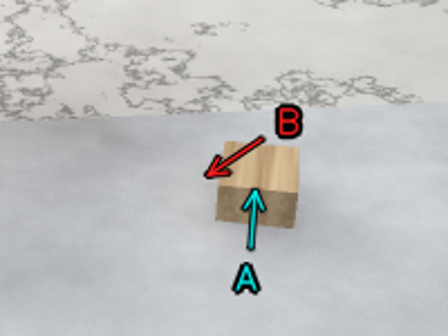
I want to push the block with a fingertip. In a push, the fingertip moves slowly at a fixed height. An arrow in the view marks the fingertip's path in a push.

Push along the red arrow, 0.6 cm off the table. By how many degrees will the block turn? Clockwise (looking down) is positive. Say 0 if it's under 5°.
-38
